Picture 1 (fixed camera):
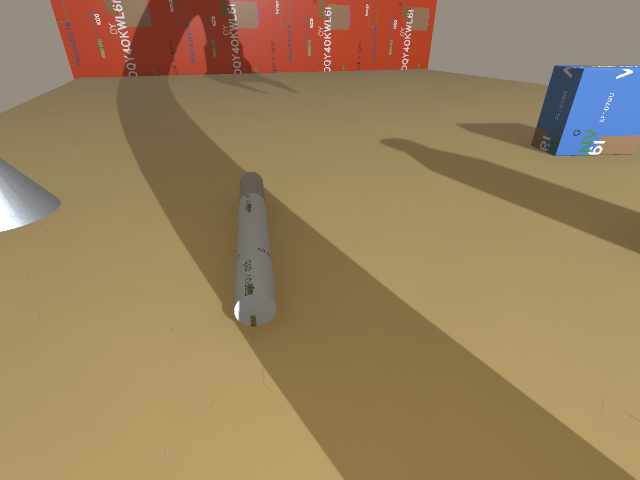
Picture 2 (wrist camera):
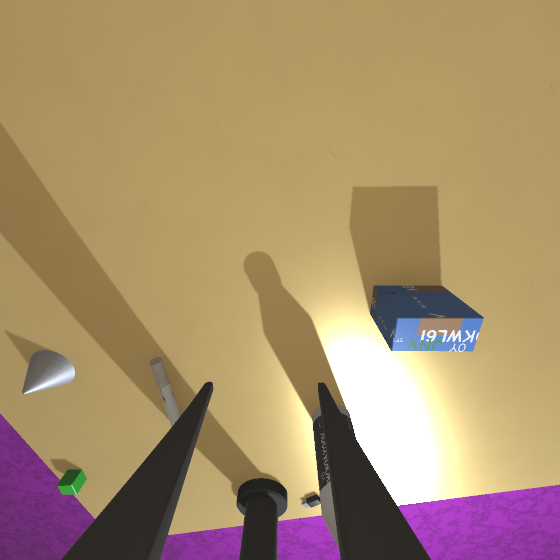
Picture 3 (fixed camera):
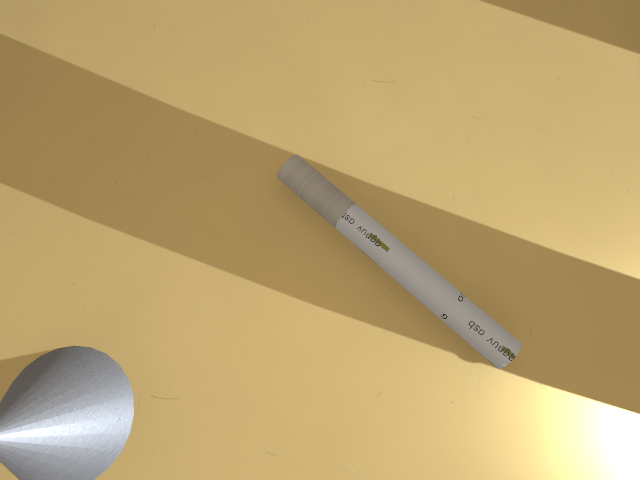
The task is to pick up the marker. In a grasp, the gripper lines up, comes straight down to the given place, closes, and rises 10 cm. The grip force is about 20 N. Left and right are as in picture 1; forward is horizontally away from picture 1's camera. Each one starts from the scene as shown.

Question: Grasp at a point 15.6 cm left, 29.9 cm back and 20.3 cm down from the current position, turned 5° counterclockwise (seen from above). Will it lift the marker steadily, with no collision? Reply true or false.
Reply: false

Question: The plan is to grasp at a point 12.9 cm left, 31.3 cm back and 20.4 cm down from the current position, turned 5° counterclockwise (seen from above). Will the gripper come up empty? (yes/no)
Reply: yes

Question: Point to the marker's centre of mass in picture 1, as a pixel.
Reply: [253, 226]

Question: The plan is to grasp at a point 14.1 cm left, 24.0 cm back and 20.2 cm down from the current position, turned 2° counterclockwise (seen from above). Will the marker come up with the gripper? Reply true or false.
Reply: true

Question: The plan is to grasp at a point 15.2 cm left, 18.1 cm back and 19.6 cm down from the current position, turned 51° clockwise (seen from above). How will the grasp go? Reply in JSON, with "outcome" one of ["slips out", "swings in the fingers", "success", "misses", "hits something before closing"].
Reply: {"outcome": "slips out"}

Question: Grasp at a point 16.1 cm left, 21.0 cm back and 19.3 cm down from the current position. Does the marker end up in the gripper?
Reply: No.

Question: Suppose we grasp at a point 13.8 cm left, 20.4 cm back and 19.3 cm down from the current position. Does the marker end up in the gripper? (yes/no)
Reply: no

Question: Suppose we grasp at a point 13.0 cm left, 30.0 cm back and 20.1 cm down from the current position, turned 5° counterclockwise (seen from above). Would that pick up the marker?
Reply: Yes

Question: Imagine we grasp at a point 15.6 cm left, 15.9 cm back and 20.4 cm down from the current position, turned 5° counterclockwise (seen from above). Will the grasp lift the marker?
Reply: No
